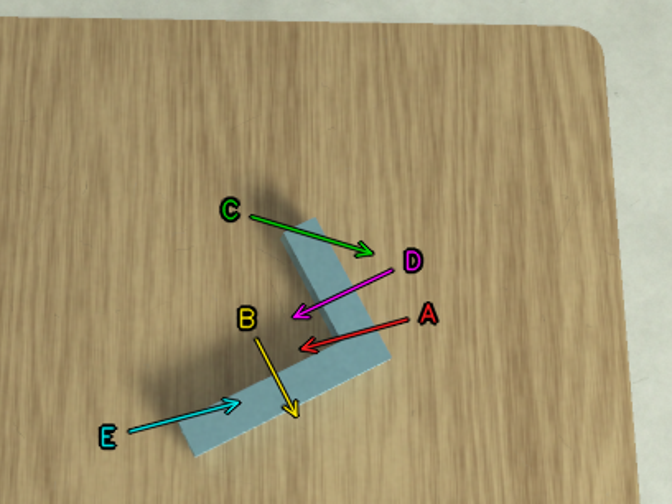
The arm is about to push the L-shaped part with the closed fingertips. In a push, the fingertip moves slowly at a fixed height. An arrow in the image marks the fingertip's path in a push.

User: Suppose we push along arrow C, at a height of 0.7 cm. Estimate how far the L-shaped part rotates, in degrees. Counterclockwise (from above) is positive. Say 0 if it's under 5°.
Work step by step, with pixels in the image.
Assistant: The push goes from [251, 216] to [371, 253].
In the image, it goes mostly right.
The center of mass is at [299, 350].
The push's line passes above the center of mass.
Pushing right, above the center of mass, turns it clockwise.
Answer: -34
